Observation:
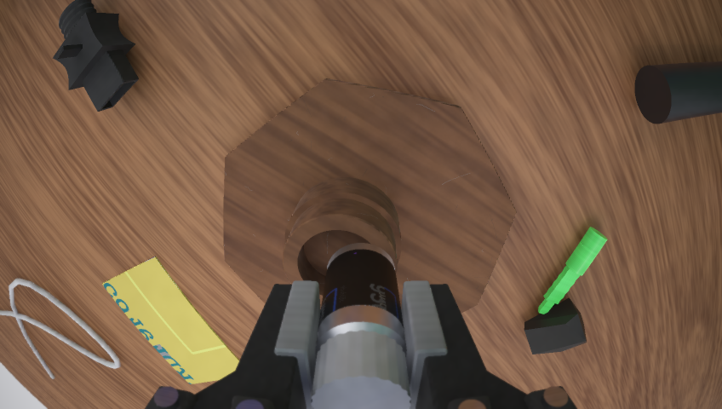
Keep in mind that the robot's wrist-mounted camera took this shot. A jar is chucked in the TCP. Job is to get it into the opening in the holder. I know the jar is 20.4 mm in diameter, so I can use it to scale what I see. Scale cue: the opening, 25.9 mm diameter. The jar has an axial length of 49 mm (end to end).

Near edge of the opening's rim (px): (342, 230)
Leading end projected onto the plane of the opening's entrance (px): (361, 267)
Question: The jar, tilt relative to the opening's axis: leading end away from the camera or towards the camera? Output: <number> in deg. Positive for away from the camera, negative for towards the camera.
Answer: +1
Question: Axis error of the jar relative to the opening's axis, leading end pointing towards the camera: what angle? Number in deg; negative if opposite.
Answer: -1
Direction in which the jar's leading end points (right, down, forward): [0.00, -0.39, 0.92]
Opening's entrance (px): (338, 267)
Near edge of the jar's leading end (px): (364, 245)
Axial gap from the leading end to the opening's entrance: 1 mm
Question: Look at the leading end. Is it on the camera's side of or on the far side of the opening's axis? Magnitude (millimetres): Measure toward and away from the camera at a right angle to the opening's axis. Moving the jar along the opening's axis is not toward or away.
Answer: Camera's side, 1 mm
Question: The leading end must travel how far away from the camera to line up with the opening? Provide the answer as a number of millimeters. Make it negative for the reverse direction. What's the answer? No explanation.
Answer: +1
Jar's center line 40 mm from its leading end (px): (361, 370)
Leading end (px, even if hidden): (361, 268)
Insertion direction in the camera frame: [0.04, -0.41, 0.91]
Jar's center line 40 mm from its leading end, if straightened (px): (353, 372)
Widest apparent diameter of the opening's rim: 84 px
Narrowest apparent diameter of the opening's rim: 69 px
